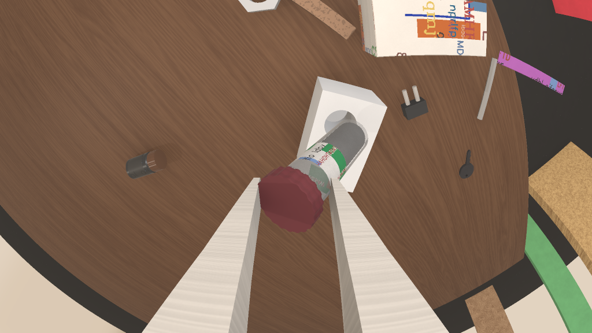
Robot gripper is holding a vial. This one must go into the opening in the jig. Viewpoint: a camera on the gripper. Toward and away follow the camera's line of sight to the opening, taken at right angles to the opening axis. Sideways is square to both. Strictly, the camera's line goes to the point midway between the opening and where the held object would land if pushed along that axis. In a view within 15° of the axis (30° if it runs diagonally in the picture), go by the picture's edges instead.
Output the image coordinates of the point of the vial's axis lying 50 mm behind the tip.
[322, 165]

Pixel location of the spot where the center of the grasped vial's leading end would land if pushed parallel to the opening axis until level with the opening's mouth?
[346, 123]

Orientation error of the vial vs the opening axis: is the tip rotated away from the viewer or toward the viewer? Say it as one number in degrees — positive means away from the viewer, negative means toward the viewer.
15

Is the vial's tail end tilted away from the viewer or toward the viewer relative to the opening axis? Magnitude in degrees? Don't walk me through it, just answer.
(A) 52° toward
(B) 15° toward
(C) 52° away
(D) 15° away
B

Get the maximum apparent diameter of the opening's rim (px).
33 px

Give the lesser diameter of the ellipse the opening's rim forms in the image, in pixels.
29 px

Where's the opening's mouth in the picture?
[340, 125]

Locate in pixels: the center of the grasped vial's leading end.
[351, 136]

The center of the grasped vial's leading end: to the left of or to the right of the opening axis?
right

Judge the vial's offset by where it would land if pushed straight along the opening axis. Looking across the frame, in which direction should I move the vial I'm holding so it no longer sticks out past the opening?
To the left.

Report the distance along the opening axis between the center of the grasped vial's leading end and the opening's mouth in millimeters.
24.0 mm

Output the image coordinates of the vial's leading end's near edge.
[347, 120]

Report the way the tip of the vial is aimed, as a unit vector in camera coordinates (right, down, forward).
[0.52, -0.46, 0.72]

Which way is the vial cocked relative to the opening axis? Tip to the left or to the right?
right

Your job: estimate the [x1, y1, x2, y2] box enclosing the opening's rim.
[324, 110, 356, 140]
